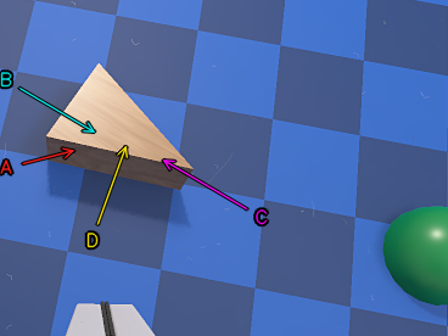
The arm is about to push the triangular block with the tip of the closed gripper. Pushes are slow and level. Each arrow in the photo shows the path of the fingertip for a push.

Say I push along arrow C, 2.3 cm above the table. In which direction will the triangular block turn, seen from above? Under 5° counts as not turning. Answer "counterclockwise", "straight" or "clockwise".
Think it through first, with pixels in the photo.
The push goes from (246, 209) to (164, 160).
In the photo, it goes mostly left.
The center of mass is at (109, 134). Projected to the push's height, it's at (110, 130).
The push's line passes through the center of mass.
Pushing left, through the center of mass, slides it with almost no turn.
Answer: straight
